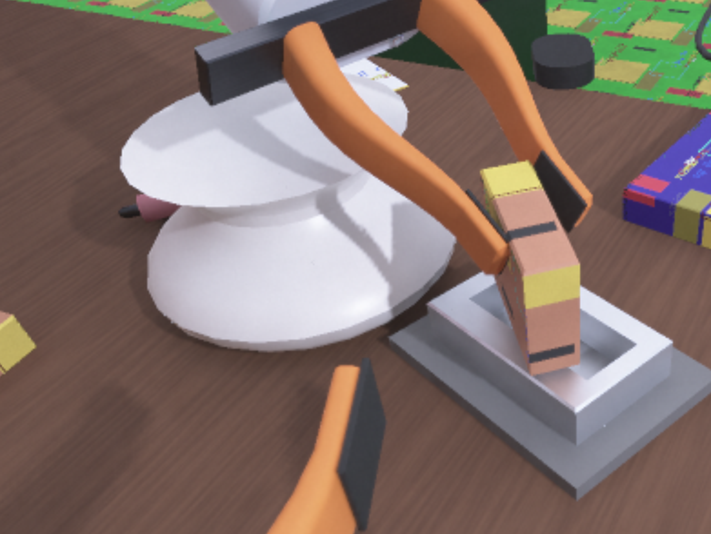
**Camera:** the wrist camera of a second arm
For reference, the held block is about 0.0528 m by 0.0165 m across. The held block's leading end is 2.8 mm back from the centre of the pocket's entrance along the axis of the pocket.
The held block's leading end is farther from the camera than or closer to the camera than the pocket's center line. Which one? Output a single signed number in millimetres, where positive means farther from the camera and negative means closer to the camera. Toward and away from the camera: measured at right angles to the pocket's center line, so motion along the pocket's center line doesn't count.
-1

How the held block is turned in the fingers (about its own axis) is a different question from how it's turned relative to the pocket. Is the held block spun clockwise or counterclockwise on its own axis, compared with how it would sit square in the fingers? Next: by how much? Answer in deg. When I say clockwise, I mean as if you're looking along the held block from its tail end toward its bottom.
Clockwise, 28°

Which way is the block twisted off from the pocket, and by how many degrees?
Clockwise, 27°

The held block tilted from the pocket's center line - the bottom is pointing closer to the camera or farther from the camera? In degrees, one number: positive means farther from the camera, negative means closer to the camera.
4

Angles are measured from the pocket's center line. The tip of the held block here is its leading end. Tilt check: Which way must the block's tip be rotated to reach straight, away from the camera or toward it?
The tip must be rotated 4° toward the camera.

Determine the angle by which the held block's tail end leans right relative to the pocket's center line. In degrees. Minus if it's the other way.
1
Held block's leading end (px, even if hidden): (533, 317)
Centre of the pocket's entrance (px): (549, 320)
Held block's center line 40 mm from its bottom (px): (527, 220)
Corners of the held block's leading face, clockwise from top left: (495, 274), (534, 266), (576, 364), (532, 375)
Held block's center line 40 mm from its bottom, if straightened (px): (525, 215)
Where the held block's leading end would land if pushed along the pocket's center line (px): (534, 323)
